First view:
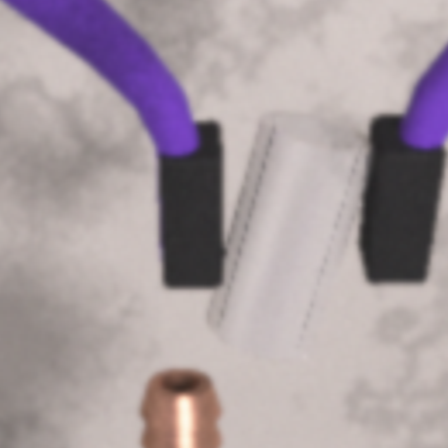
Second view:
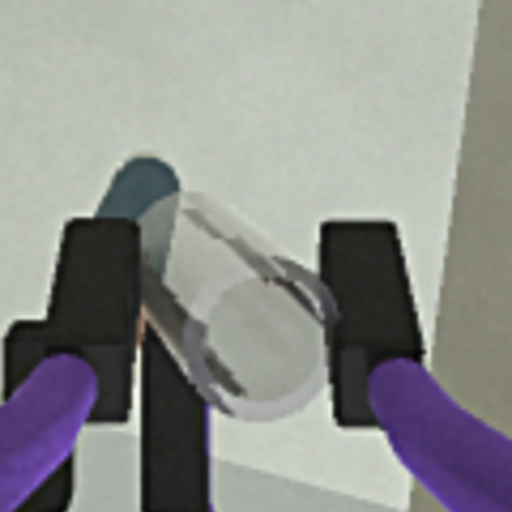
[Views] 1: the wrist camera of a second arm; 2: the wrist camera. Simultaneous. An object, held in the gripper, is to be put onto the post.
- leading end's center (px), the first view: (259, 333)
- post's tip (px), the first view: (179, 382)
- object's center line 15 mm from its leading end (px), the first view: (293, 218)
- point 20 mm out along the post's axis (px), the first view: (175, 214)
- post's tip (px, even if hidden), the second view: (94, 333)
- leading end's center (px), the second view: (189, 259)
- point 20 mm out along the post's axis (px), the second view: (72, 394)
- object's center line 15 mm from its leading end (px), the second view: (229, 301)
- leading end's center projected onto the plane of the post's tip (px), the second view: (189, 254)
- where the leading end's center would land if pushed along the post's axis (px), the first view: (259, 351)
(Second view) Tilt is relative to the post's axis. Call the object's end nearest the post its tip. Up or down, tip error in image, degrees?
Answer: Up 2°
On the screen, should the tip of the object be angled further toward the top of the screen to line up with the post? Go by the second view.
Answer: No
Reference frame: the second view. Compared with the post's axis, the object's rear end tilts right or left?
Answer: right
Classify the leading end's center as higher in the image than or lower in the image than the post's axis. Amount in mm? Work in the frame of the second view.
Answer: 7.9 mm higher
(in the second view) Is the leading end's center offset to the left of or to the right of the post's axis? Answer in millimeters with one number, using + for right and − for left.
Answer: 9.5
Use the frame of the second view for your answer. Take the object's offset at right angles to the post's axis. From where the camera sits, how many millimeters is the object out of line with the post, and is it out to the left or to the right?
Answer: 9.5 mm, to the right
